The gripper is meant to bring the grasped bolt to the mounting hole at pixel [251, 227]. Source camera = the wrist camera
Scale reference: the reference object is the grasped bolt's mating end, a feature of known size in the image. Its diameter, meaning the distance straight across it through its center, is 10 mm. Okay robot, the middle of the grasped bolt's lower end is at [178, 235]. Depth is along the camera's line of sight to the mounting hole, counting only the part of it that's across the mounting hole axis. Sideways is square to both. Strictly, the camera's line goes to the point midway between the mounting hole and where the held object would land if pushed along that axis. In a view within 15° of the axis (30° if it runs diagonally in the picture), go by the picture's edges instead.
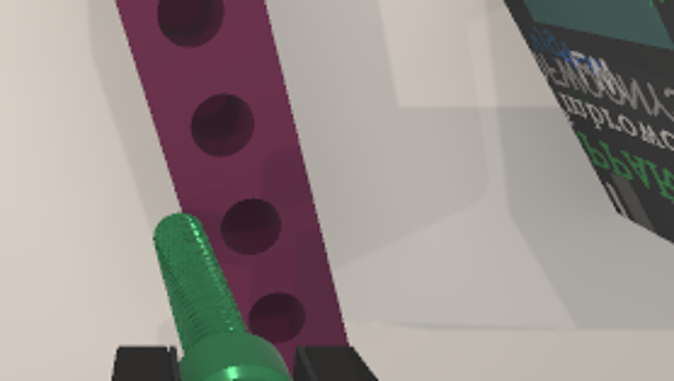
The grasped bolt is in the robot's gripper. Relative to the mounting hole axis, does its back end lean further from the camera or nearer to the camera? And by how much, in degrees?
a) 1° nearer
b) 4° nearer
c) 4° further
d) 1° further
c
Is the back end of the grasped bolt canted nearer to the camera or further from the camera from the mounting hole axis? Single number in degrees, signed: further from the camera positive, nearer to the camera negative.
+4
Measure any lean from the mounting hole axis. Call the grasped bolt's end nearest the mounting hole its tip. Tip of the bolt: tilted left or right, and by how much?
Left by 2°
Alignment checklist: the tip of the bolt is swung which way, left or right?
left
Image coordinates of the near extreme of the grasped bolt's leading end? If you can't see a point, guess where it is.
[170, 214]
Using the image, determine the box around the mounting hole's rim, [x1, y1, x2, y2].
[221, 198, 281, 255]
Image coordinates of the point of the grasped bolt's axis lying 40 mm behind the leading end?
[215, 344]
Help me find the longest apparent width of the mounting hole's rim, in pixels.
61 px
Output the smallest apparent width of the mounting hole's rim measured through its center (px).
56 px
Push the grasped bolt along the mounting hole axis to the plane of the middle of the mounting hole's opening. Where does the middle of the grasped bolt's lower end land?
[177, 233]
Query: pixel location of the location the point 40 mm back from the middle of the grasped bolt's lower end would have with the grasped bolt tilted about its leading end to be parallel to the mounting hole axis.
[199, 332]
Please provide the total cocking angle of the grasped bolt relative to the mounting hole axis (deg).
4°
